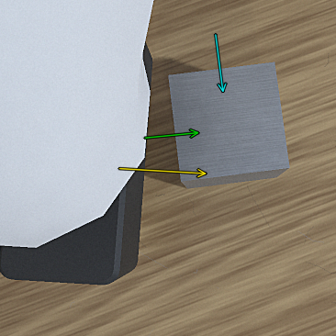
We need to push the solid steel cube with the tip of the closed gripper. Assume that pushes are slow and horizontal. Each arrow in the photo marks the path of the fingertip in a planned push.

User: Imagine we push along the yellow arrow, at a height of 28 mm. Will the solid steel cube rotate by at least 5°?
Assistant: Yes.

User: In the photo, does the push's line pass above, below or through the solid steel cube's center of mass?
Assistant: Below it

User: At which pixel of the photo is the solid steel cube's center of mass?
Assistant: [227, 131]

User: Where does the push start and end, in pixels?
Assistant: From [119, 168] to [205, 173]
